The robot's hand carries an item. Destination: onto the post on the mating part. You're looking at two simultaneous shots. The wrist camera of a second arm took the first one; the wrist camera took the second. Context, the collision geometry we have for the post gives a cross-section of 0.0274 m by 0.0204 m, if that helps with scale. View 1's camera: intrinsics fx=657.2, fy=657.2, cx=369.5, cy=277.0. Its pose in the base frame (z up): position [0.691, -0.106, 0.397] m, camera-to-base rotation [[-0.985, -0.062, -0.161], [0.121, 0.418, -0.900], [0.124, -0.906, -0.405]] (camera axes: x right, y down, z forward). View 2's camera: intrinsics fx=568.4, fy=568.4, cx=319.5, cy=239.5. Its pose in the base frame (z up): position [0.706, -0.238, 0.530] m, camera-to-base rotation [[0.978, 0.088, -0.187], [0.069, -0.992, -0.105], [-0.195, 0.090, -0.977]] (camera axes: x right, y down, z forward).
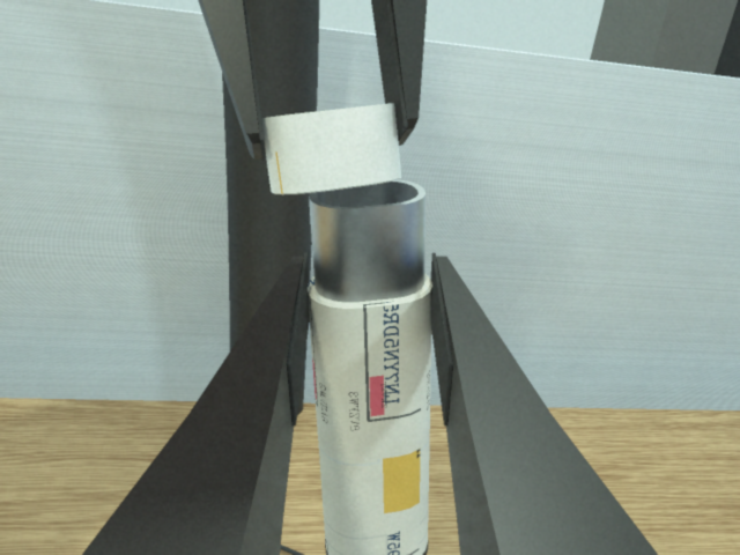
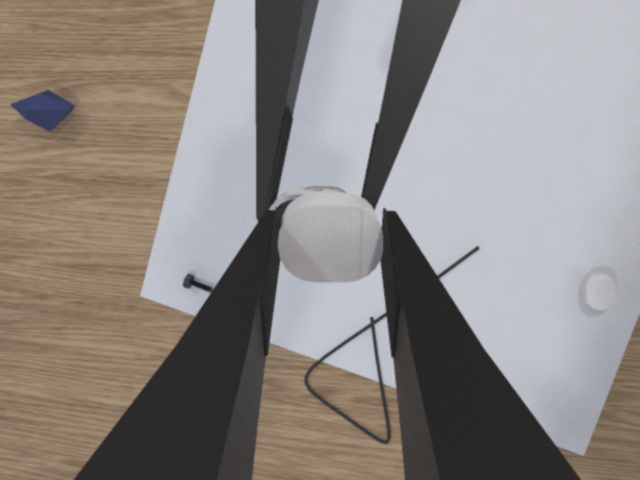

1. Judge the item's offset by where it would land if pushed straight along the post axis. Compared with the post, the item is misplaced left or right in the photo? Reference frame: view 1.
Left

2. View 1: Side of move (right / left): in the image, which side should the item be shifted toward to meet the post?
Right

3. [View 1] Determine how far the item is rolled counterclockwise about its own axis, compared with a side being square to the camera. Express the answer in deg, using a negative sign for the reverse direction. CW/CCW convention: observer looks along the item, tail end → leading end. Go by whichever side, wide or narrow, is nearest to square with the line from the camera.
6

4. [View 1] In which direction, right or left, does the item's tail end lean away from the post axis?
Left

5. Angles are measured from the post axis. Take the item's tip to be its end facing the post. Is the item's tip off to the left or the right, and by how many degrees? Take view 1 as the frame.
The right, 5°

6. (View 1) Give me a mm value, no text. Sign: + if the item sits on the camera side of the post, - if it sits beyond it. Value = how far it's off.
0.9

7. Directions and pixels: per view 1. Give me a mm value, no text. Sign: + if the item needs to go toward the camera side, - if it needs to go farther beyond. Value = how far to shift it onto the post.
-0.9

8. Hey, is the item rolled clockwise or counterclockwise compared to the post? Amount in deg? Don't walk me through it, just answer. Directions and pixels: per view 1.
1° counterclockwise

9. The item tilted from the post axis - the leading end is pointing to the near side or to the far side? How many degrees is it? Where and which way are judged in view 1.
11° to the near side

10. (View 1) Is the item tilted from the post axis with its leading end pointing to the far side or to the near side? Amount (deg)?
11° to the near side
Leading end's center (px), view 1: [336, 184]
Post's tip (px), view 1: [367, 193]
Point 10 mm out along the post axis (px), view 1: [366, 151]
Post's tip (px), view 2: [307, 227]
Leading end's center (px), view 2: [329, 228]
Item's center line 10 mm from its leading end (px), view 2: [330, 237]
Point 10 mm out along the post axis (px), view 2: [305, 229]
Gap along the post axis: 2.7 mm
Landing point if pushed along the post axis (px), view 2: [329, 227]
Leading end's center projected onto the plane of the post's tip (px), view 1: [337, 195]

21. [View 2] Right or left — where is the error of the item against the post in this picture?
Right

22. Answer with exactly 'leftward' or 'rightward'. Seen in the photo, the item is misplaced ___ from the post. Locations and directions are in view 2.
rightward

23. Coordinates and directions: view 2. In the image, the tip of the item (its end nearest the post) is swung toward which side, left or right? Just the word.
left

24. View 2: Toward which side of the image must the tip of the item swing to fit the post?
Right
